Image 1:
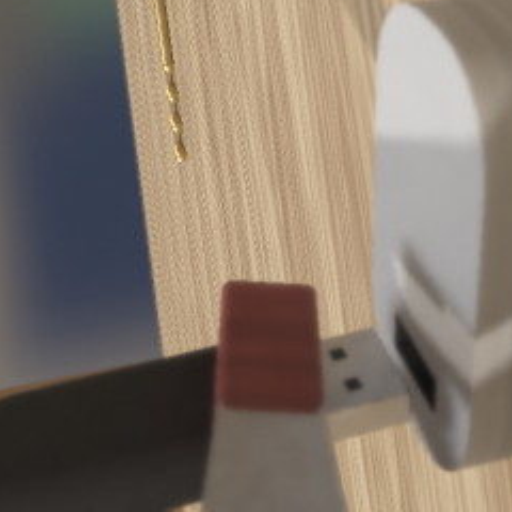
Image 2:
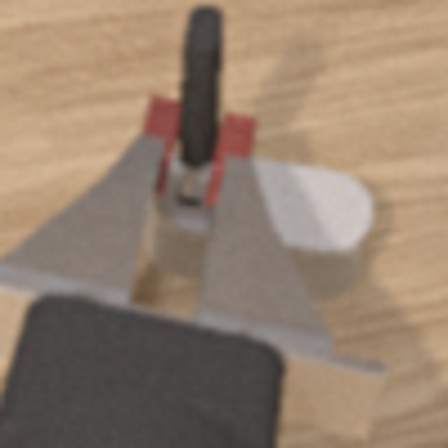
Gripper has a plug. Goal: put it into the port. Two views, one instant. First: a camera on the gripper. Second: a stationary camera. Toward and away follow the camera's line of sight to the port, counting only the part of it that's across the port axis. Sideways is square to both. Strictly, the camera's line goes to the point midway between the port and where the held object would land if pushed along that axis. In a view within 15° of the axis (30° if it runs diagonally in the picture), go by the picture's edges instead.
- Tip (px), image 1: [391, 372]
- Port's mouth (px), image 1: [414, 362]
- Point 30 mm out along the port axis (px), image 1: [170, 412]
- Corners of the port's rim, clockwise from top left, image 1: [396, 312], [436, 380], [434, 415], [395, 345]
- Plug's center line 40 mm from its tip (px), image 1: [51, 459]
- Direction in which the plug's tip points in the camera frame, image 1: [0.96, -0.17, 0.22]
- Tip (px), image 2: [196, 182]
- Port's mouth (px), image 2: [191, 187]
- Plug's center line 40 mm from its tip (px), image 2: [202, 57]
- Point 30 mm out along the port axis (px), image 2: [203, 96]
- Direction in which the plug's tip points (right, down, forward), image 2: [-0.07, 0.80, 0.60]
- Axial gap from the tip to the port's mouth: 4 mm
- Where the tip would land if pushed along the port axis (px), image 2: [194, 193]
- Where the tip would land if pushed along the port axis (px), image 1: [421, 366]
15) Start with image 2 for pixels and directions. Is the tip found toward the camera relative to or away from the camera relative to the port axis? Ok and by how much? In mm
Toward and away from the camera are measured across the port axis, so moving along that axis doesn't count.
Toward, 2 mm
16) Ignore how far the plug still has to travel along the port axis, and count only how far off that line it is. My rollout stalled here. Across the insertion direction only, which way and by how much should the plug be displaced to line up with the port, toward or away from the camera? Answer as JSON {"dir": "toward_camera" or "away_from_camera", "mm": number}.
{"dir": "away_from_camera", "mm": 2}
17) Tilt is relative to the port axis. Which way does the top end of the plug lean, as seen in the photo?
Left
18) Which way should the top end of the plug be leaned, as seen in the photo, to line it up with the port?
Right
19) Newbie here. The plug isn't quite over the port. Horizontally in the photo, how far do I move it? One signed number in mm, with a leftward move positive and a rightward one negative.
+1 mm
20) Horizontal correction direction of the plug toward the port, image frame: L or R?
L
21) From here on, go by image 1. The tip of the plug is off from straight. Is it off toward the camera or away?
toward
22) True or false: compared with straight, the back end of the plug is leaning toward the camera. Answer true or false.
false
